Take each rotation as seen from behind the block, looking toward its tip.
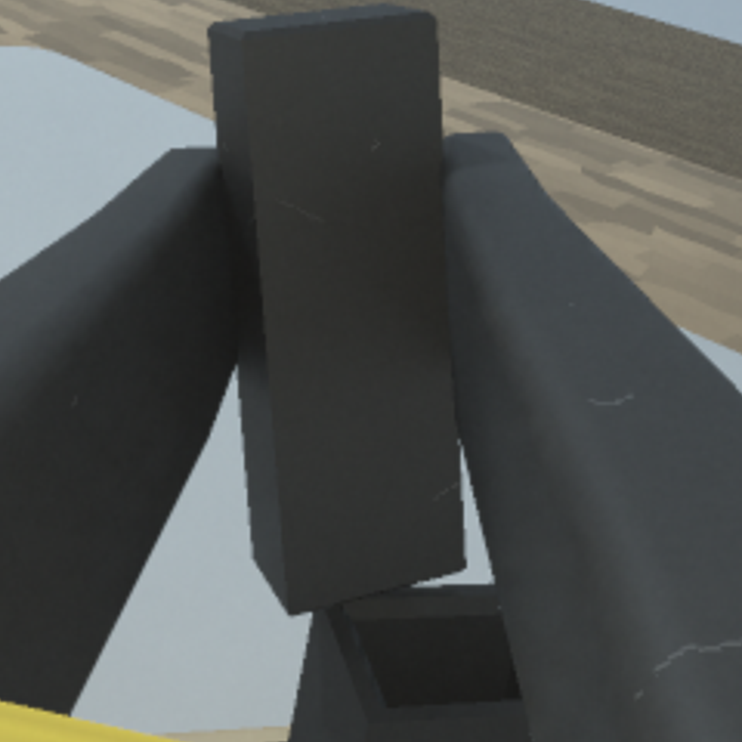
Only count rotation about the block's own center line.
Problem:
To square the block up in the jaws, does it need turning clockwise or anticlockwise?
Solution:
Clockwise
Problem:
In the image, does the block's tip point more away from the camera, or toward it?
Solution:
Away
